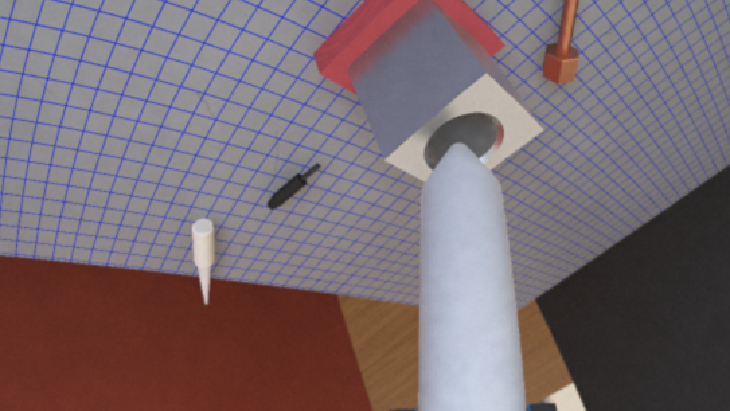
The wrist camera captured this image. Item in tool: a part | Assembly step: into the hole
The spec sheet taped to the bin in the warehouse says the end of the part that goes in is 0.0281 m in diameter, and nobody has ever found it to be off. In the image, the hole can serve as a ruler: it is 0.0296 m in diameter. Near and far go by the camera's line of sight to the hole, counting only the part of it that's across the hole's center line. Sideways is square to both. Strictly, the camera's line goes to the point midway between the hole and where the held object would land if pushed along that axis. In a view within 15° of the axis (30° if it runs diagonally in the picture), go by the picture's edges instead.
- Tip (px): (458, 149)
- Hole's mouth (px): (464, 145)
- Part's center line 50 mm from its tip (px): (464, 248)
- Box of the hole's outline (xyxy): [428, 116, 499, 171]
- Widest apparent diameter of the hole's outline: 75 px
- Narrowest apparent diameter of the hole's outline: 48 px
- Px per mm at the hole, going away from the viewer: 1.6
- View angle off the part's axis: 39°
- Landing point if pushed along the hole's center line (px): (455, 144)
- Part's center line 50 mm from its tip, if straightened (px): (512, 253)

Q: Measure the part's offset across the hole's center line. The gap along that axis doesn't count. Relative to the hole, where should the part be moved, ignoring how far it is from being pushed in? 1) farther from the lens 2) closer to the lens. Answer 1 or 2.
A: 1

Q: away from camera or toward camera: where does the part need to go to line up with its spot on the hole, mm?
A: away from camera, 2.8 mm

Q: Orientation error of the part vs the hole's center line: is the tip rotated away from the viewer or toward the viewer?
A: Away

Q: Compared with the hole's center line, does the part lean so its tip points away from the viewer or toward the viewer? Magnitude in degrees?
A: Away, 14°

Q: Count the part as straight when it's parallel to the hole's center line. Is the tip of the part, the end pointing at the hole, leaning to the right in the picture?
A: Yes

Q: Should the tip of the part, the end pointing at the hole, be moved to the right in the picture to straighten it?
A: No

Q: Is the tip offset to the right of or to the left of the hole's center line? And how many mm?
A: Left, 2.9 mm
